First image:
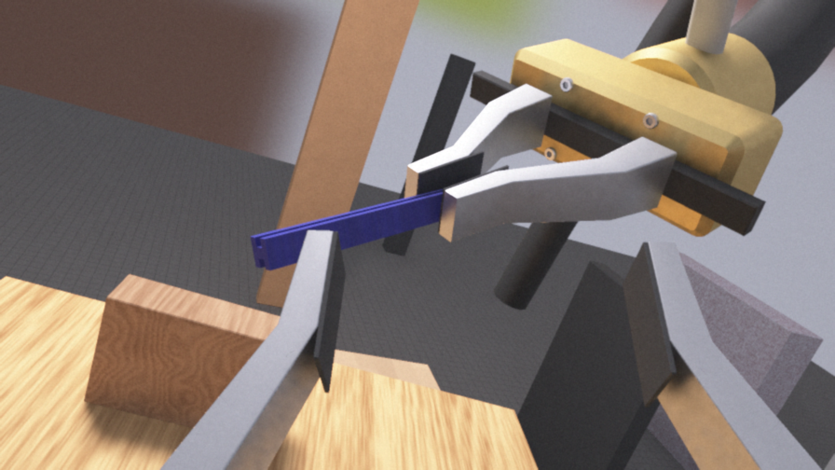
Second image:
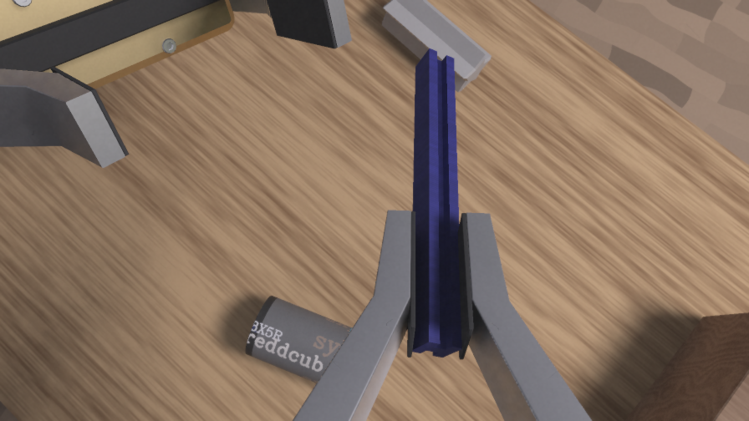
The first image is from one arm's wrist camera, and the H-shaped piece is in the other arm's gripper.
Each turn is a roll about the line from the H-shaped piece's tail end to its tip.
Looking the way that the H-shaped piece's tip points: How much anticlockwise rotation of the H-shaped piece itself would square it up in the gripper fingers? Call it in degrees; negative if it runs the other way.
+26
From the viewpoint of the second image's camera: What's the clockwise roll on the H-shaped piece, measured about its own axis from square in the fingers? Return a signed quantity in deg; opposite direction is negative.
+26
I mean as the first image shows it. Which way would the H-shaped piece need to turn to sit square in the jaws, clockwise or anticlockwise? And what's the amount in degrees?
26° clockwise
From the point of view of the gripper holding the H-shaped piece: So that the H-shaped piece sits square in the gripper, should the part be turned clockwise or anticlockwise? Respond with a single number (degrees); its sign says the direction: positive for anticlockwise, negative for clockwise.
+26
